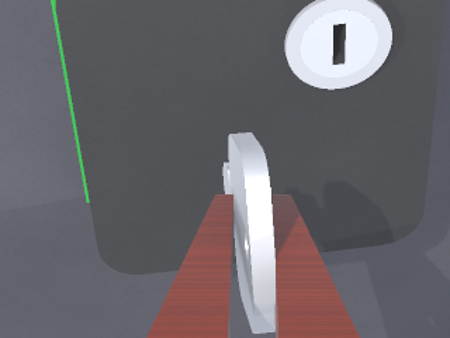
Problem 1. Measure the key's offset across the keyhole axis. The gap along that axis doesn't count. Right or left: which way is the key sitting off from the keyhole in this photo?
left
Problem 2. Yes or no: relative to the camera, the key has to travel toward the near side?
Yes
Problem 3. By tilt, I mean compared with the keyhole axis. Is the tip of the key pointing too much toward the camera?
No
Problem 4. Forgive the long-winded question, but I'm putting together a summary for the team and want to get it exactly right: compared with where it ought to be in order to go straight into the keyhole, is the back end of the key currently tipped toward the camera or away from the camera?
Toward
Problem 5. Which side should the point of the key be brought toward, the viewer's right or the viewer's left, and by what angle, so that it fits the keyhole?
The viewer's right, 6°
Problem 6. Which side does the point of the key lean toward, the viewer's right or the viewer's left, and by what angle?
The viewer's left, 6°
